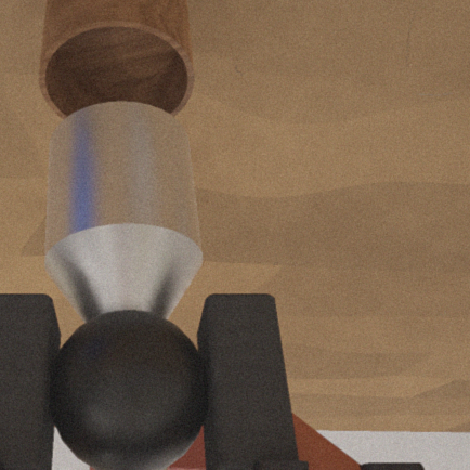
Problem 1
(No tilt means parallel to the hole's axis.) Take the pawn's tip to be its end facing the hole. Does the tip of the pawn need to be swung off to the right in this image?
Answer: Yes.
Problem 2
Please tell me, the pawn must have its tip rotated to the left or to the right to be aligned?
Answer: To the right.
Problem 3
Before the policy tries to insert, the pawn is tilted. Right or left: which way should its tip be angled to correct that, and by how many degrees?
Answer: Right, 1.8 degrees
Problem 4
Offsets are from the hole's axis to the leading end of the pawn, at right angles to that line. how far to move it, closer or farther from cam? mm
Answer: closer, 5.8 mm
